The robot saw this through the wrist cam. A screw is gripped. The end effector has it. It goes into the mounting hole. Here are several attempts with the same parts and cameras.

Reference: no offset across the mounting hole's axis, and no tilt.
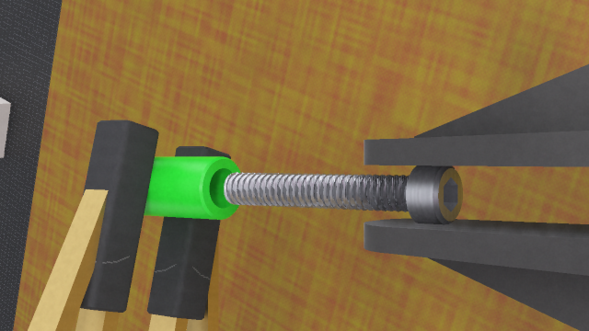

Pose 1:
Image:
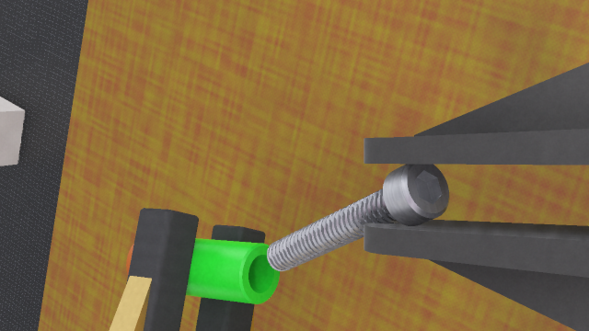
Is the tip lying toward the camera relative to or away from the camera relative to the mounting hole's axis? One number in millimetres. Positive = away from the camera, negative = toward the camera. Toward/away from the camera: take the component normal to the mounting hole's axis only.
0.3
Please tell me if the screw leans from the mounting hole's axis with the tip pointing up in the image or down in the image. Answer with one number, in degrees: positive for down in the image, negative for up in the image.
16

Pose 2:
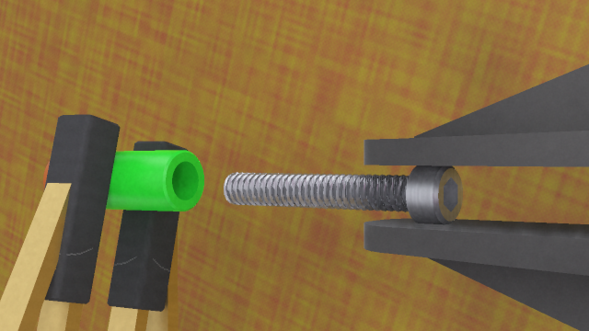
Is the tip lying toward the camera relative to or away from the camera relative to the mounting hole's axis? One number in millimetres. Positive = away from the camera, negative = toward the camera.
0.1
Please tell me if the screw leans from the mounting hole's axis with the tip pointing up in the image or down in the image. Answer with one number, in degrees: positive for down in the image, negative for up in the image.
-1

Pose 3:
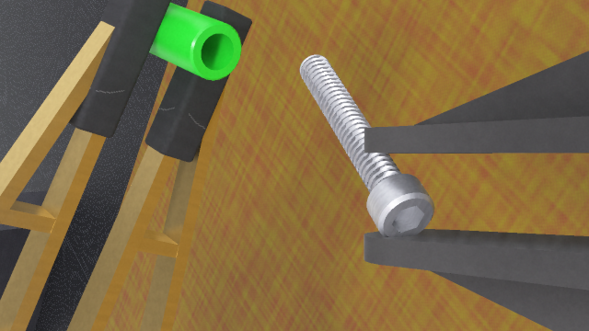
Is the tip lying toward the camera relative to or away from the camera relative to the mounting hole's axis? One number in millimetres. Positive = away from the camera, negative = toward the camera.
9.2
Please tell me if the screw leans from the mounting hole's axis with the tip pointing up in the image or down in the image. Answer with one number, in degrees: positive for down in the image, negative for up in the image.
-21

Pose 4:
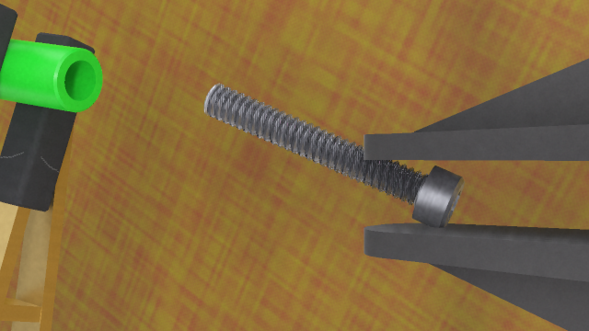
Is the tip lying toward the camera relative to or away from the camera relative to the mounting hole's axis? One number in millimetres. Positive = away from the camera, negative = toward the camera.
2.8
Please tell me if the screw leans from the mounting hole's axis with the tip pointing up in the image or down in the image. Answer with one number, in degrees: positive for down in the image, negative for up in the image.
-14

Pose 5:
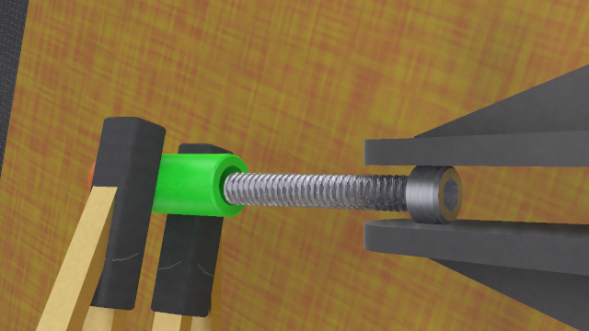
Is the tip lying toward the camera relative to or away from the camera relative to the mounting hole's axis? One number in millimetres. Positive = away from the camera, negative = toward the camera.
-1.1
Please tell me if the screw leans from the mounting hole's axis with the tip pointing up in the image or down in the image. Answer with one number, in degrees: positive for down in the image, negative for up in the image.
0
